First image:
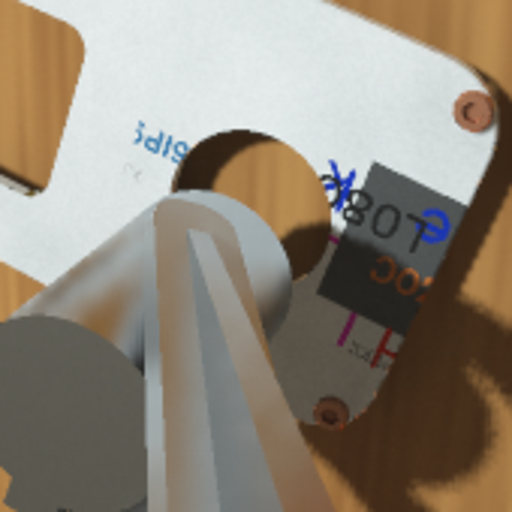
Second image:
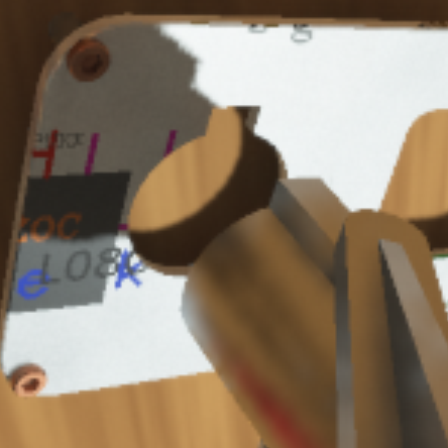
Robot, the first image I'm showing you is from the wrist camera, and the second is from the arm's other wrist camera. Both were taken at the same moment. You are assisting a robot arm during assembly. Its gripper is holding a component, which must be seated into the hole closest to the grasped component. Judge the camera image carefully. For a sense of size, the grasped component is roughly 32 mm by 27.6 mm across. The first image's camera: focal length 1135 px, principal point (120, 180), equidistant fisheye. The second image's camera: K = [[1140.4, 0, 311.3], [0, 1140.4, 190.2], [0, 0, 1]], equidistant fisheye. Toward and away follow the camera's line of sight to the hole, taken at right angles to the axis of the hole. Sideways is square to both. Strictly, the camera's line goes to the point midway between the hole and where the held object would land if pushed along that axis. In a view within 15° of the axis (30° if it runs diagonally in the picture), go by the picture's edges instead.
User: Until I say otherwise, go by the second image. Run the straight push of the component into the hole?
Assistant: No. Move the component 2.5 mm to the far side. Then slide it straight in.

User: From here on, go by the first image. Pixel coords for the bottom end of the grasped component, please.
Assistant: (206, 275)

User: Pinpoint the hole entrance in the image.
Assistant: (248, 213)

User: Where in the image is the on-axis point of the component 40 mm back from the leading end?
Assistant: (83, 398)

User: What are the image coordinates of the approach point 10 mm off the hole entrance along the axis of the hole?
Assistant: (226, 234)

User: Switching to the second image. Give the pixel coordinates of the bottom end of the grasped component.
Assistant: (263, 278)

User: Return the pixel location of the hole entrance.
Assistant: (210, 206)

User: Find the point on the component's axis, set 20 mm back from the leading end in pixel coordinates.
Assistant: (331, 365)

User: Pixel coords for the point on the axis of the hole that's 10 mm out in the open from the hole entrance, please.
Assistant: (237, 242)

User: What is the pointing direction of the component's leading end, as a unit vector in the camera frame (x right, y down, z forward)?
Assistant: [-0.50, -0.56, 0.67]

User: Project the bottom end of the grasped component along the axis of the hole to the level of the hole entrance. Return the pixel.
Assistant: (202, 198)

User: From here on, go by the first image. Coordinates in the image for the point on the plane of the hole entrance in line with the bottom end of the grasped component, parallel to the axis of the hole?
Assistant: (254, 226)
